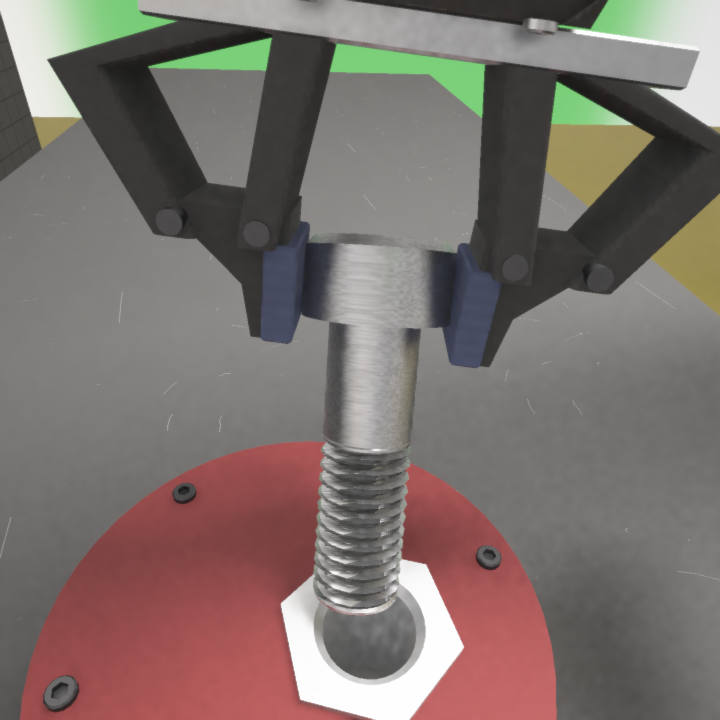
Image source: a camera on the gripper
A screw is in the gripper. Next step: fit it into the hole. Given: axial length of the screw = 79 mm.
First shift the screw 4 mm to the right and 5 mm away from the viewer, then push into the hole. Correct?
Not yet. That move goes the wrong way. Tilt the screw's top 27 degrees toward the viewer, pivoting on its tip. Move the screw 4 mm to the right and 5 mm toward the viewer. Then slide it straight in.
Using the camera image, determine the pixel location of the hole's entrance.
(369, 624)
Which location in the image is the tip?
(355, 591)
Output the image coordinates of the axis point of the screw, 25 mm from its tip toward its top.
(363, 488)
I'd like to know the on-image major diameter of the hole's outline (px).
96
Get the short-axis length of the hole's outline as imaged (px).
92
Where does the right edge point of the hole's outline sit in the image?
(417, 629)
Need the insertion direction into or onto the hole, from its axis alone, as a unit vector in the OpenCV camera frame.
[-0.04, 0.80, 0.59]
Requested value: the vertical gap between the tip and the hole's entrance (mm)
4
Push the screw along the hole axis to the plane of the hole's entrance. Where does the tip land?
(354, 600)
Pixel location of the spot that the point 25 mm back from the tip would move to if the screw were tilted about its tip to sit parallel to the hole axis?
(359, 523)
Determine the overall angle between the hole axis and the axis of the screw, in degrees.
27
